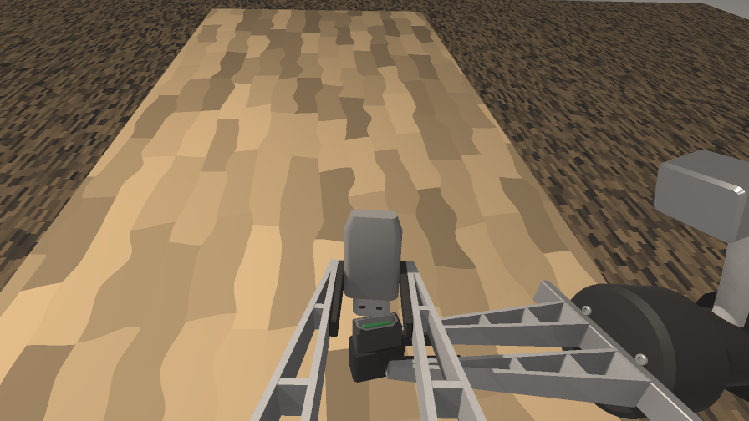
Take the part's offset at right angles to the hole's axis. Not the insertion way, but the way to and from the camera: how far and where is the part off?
1.3 mm too close to the camera
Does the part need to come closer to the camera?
No.
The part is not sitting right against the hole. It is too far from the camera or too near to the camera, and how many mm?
Too near to the camera, by 1.3 mm.
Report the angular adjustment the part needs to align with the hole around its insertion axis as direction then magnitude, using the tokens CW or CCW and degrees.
CCW 19
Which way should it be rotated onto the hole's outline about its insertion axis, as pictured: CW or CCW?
CCW
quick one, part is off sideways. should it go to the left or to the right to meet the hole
to the right
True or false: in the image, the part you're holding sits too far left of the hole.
True
